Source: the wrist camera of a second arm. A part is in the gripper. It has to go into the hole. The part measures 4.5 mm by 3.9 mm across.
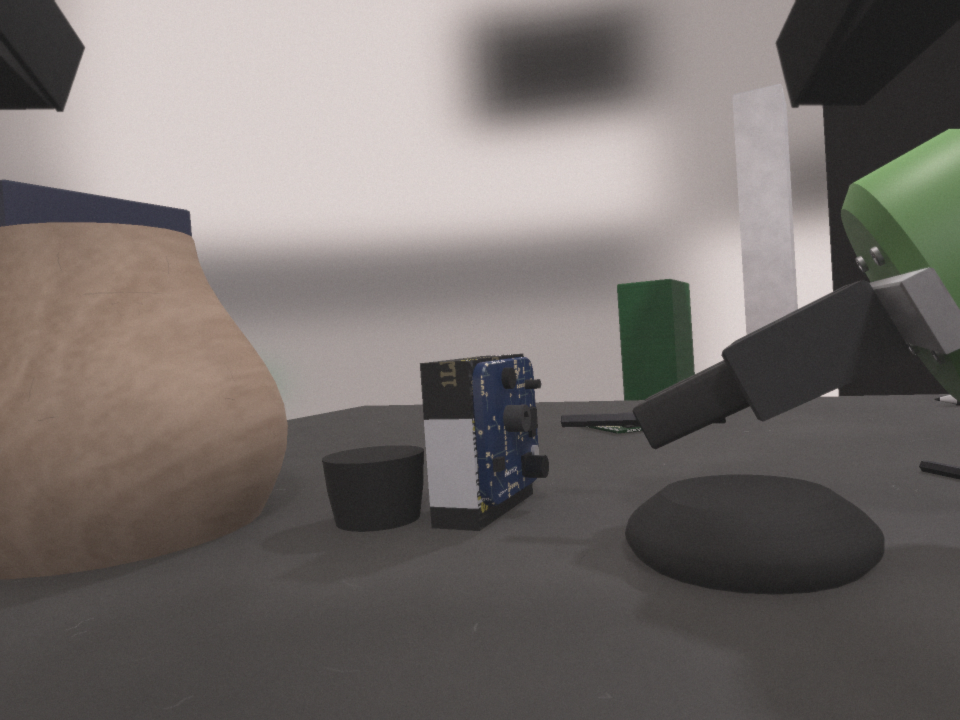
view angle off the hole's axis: 69°
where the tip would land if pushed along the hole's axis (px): (530, 421)
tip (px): (562, 420)

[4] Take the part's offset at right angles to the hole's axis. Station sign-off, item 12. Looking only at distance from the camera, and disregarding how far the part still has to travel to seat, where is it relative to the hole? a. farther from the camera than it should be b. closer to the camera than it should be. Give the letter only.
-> a

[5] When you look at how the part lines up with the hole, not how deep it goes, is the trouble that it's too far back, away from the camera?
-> Yes
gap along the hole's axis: 11.1 mm
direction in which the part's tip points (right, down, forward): [-0.93, 0.06, 0.36]

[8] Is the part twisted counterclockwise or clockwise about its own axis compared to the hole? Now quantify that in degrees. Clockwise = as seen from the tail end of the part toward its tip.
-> Unclear from this view: probably between 18° clockwise and 16° counterclockwise. A closer look or another angle would help.
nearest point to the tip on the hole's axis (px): (558, 417)
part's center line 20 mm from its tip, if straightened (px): (623, 420)
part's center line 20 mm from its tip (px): (623, 419)
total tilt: 3°
